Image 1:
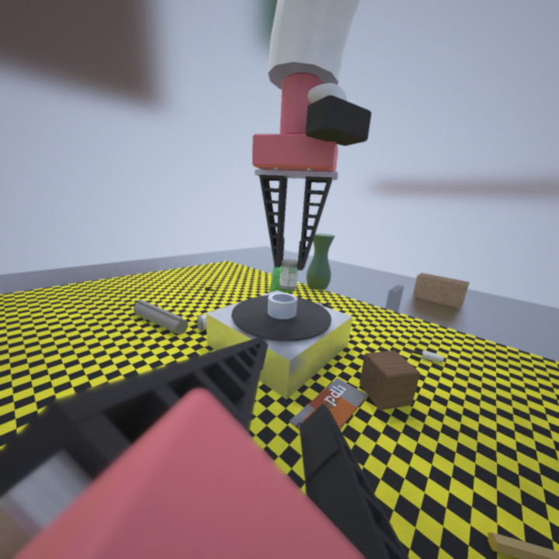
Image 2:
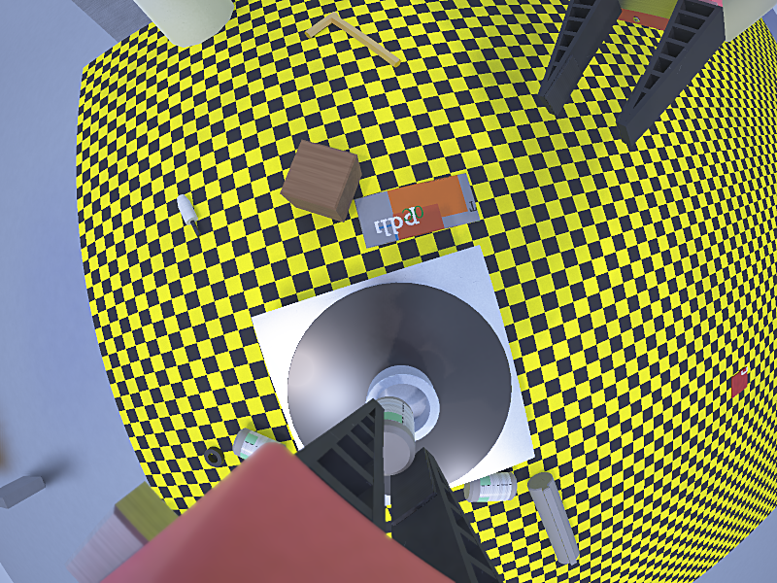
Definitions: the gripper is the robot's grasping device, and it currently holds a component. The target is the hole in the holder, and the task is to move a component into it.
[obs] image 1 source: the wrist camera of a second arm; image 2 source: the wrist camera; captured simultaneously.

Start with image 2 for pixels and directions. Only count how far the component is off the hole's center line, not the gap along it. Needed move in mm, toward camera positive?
-1.3 mm
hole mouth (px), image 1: (282, 297)
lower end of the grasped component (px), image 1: (288, 288)
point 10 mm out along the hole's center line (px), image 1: (283, 290)
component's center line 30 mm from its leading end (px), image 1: (290, 264)
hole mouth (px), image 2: (402, 410)
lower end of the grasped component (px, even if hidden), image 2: (389, 417)
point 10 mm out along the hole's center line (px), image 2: (403, 417)
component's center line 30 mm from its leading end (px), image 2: (386, 446)
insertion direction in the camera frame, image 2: [0.01, -0.01, 1.00]
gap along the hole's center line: 12.3 mm
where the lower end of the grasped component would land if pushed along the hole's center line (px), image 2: (389, 408)
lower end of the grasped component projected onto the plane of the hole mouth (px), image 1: (287, 297)
